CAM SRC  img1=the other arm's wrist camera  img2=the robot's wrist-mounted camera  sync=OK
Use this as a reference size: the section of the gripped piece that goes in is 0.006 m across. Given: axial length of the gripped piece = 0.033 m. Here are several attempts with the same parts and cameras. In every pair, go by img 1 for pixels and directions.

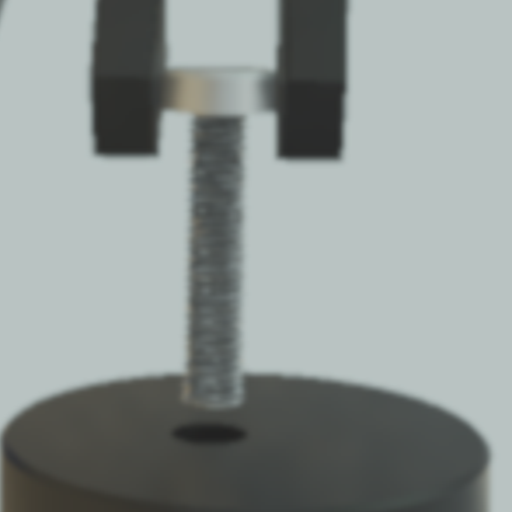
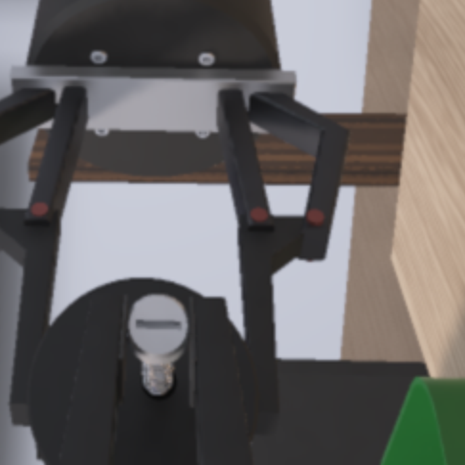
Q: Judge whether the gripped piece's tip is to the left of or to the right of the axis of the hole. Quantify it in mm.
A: 0 mm
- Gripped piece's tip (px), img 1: [212, 400]
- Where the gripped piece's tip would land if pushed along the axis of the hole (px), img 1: [211, 432]

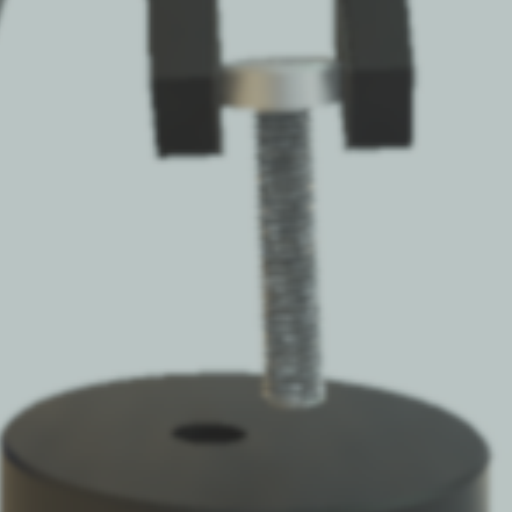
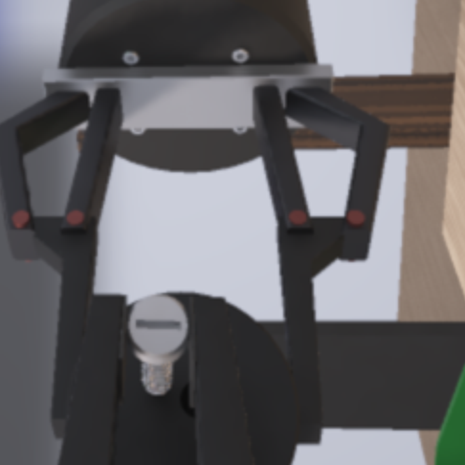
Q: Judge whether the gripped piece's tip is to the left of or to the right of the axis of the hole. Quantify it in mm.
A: 8 mm right
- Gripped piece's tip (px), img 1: [294, 399]
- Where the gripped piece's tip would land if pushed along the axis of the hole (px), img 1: [293, 443]

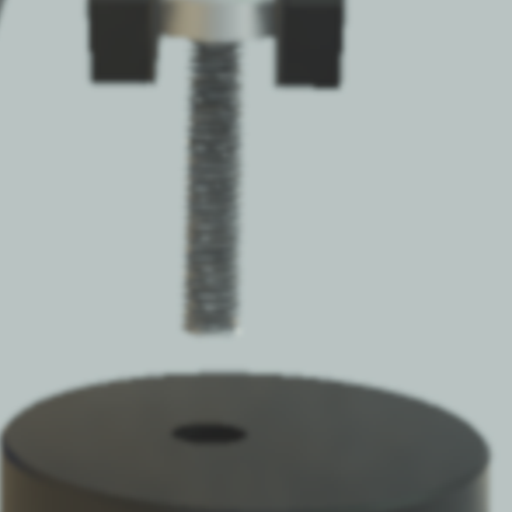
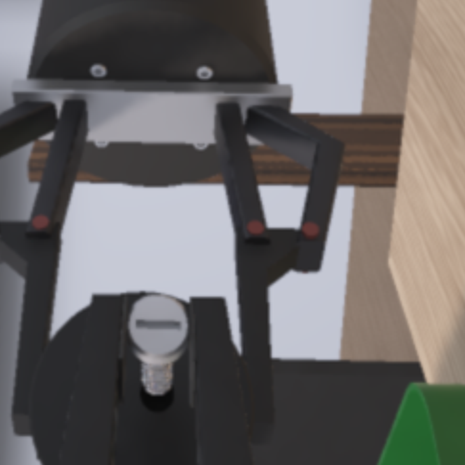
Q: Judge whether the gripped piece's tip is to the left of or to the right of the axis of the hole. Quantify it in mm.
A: 0 mm
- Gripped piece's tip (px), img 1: [210, 330]
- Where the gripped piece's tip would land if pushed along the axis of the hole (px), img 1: [208, 433]
